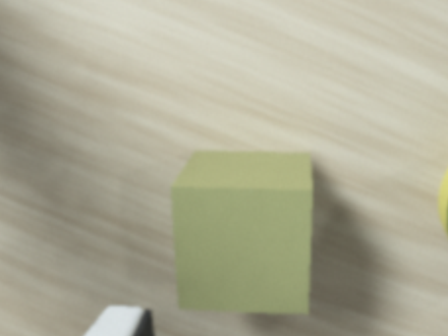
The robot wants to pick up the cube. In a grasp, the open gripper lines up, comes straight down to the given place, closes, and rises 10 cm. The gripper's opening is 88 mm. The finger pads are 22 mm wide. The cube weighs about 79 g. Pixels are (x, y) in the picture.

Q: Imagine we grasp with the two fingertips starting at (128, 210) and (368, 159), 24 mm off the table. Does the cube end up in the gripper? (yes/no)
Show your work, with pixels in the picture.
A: Way in: clear.
The fingers overlap it by 21 mm from their tips.
Width at the pads: 48 mm
Once gripped, the pads press on it about 5° from head-on.
Weight: about 79 g
Center of mass: (247, 227), 17 mm horizontally from the middle of where it's gripped
The pads can hold that.
Answer: yes
